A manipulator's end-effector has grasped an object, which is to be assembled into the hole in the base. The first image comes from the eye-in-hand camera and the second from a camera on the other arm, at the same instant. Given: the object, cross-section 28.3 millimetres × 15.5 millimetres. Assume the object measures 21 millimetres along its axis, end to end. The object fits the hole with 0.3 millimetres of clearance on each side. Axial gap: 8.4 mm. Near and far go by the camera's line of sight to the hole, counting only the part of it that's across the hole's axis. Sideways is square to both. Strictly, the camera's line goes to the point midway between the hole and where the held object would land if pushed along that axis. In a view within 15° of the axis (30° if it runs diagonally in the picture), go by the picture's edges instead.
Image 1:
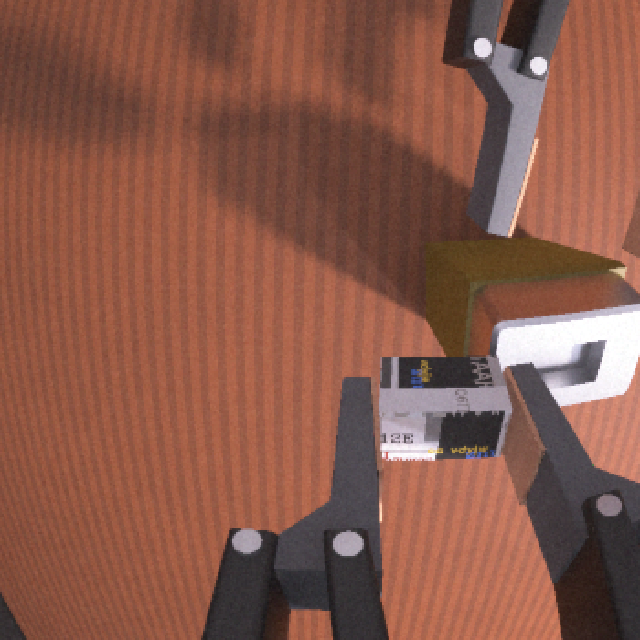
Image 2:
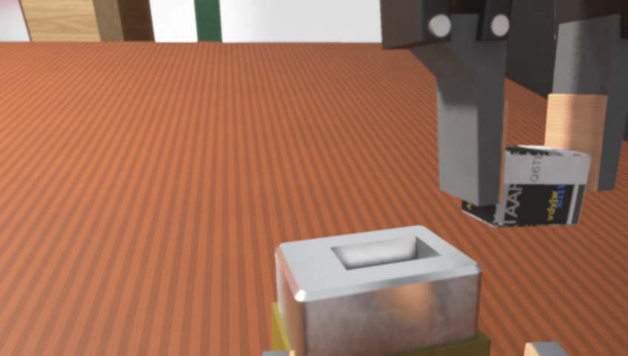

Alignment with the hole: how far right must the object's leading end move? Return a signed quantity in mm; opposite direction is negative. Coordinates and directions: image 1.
31.0
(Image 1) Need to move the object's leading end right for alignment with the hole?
yes
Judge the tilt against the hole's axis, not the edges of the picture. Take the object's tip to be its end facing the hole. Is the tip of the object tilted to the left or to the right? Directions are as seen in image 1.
The tip is tilted to the right.
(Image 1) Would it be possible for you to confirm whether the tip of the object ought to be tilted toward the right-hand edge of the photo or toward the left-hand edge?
It ought to be tilted toward the left-hand edge.
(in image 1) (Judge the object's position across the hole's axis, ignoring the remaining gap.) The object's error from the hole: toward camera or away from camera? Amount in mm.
Toward camera, 24.4 mm.
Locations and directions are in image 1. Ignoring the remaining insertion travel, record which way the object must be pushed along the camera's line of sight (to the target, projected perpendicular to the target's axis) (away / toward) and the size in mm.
Away, 24.4 mm
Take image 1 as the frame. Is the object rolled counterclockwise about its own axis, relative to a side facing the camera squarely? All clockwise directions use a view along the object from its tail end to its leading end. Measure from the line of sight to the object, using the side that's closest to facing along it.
no
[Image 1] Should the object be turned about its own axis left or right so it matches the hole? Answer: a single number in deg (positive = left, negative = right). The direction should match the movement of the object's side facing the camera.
0
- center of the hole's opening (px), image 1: [559, 367]
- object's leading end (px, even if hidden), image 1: [438, 378]
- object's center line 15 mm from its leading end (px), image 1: [441, 420]
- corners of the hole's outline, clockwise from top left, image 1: [518, 351], [607, 338], [595, 381], [510, 395]
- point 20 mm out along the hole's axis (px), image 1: [586, 412]
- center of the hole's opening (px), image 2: [384, 251]
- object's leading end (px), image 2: [517, 218]
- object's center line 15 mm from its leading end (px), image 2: [525, 168]
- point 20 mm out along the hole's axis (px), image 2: [384, 186]
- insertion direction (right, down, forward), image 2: [0.03, 0.97, 0.24]
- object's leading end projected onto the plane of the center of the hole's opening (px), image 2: [515, 245]
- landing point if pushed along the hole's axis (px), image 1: [432, 359]
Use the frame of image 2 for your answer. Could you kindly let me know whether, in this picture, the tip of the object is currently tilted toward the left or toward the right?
The tip is tilted toward the left.
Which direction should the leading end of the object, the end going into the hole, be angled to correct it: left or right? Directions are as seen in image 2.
right
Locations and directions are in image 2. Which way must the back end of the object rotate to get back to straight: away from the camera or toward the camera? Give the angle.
Toward the camera, 4°
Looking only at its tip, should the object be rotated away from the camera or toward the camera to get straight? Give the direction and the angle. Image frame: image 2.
Away from the camera, 4°
